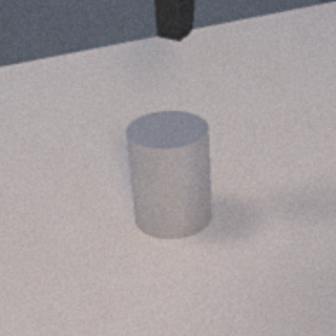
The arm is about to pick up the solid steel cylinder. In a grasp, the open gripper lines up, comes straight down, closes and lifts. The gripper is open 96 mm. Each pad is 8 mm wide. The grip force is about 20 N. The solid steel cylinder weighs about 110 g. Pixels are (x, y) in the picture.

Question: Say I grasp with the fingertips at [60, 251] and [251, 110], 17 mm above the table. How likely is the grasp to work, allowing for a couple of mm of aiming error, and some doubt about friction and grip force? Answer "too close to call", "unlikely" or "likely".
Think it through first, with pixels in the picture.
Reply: Way in: clear.
The fingers overlap it by 14 mm from their tips.
Width at the pads: 23 mm
Once gripped, the pads press on it head-on.
Weight: about 110 g
Center of mass: [170, 174], 1 mm horizontally from the middle of where it's gripped
The pads can hold that.
Answer: likely
